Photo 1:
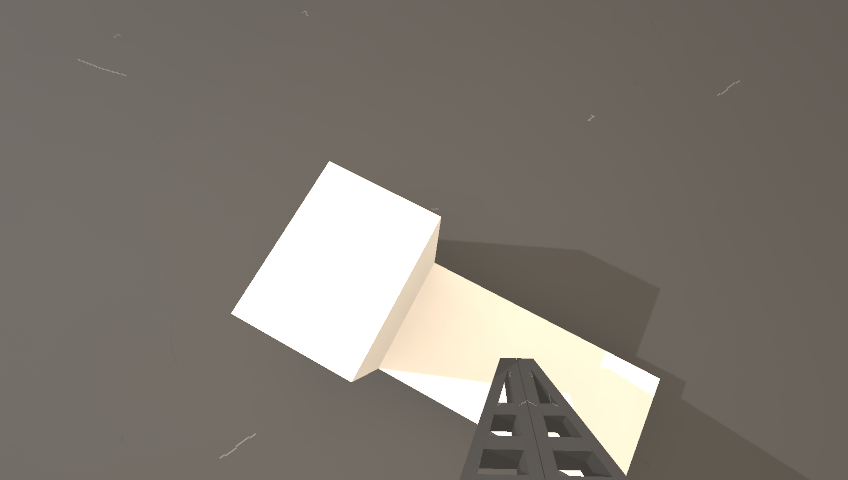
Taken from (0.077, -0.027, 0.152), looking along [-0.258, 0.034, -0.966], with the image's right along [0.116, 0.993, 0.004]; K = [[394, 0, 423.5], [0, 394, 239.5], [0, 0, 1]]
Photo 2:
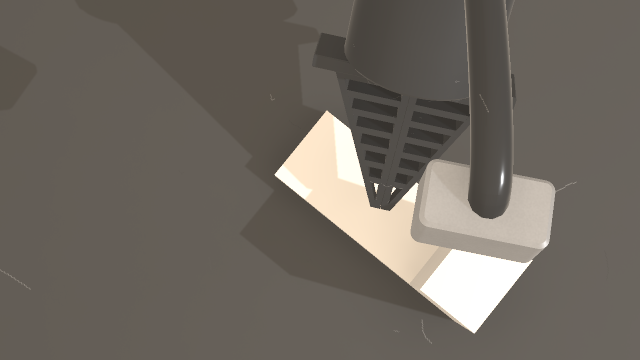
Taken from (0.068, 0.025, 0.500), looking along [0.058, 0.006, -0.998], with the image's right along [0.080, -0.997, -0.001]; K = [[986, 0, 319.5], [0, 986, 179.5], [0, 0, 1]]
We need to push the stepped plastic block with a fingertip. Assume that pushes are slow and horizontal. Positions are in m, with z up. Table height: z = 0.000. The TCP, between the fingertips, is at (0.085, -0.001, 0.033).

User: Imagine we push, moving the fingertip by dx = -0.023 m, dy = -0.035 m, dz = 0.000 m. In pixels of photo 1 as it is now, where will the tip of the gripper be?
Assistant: (388, 298)

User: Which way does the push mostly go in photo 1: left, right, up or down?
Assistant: left

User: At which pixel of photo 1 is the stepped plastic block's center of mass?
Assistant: (418, 317)

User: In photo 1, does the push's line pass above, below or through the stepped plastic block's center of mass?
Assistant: Through it

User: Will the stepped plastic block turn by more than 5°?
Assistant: No
